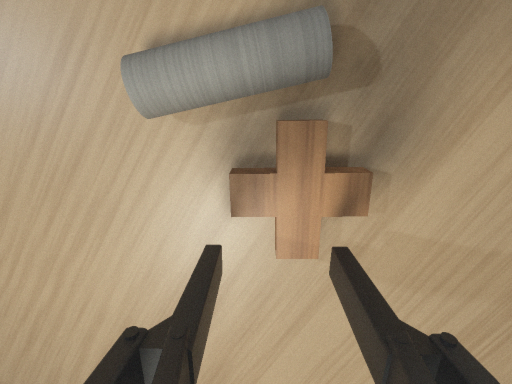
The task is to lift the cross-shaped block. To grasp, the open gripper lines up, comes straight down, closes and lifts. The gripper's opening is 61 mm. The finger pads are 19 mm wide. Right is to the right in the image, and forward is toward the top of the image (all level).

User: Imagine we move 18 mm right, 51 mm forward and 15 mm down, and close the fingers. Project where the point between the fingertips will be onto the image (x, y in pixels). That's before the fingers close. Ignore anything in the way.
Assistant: (309, 166)

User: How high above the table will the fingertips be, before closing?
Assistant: 28 mm

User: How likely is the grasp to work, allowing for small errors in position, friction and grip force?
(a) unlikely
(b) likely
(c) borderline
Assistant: a
